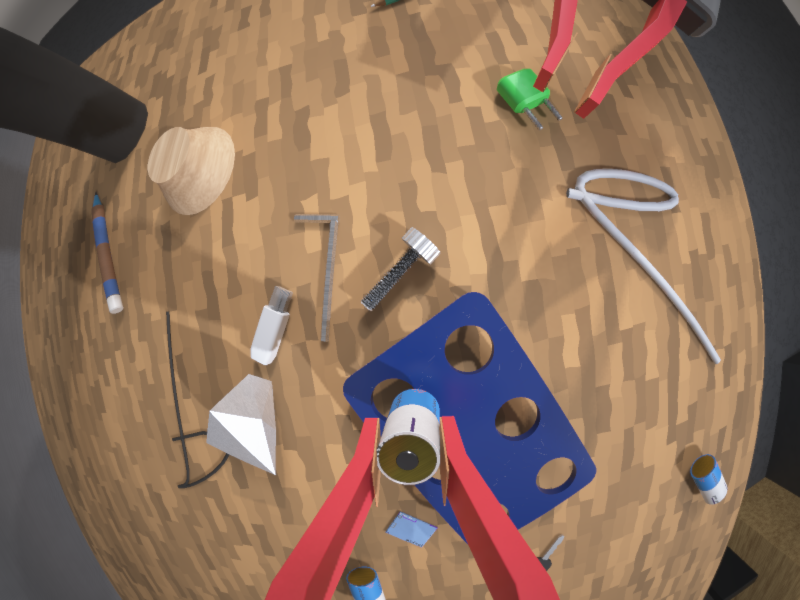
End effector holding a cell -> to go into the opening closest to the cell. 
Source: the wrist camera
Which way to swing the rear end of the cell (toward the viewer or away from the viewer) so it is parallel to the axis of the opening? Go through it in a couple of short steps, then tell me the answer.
If it were straight, the cell would be seen about 20° from end-on
It's seen about 24° from end-on
Its rear end leans 24 - 20 = 4° away from the viewer, so its tip points toward the viewer
Answer: Toward
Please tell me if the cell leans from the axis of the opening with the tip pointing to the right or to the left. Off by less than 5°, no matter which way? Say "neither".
neither
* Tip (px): [415, 411]
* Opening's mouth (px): [394, 401]
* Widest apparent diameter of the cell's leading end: 48 px
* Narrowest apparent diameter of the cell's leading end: 43 px
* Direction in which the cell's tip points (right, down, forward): [0.11, -0.08, 0.99]
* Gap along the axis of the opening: 11.4 mm
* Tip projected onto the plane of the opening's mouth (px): [416, 404]
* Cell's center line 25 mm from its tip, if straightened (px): [411, 428]
